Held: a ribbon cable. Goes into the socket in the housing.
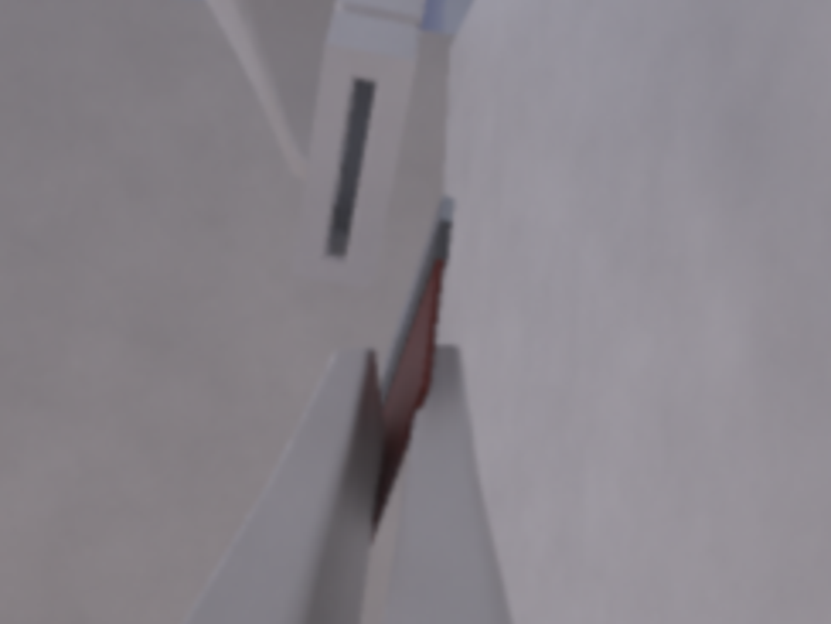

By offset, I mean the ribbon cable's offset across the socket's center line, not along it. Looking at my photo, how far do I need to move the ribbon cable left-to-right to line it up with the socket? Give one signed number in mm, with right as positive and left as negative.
-6.8 mm

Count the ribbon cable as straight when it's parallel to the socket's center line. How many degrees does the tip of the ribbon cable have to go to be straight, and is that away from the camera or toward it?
8°, toward the camera

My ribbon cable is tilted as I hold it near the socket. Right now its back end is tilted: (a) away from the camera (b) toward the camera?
b

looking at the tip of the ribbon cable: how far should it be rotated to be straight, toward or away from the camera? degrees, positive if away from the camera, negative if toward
-8°

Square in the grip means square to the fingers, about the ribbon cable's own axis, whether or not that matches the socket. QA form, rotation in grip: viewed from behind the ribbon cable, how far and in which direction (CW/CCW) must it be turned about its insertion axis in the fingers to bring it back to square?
22° CCW

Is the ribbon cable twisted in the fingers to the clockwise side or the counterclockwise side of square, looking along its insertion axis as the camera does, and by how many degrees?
the clockwise side, 22 degrees

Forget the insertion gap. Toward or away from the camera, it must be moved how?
Toward the camera

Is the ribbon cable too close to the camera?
No.

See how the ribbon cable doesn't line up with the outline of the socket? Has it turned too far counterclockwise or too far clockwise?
clockwise
